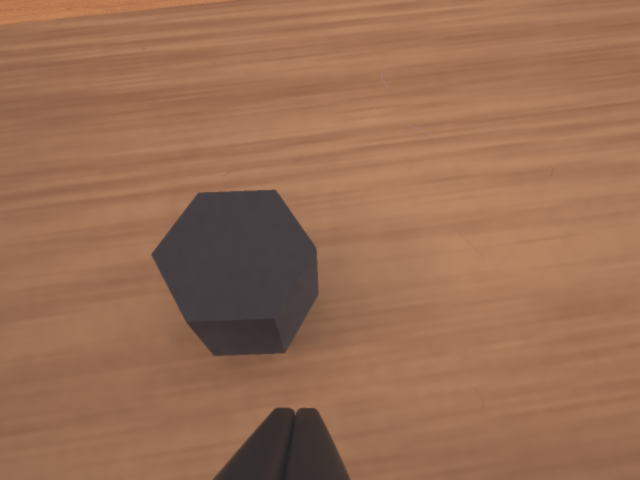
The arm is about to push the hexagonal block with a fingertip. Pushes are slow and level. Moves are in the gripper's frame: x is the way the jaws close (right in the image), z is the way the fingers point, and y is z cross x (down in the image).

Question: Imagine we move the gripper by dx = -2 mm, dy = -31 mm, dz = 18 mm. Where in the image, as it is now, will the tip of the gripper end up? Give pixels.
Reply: (293, 310)

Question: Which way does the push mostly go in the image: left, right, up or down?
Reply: up

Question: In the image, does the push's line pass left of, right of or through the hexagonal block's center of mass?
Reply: Right of it

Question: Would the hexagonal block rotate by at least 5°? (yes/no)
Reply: yes
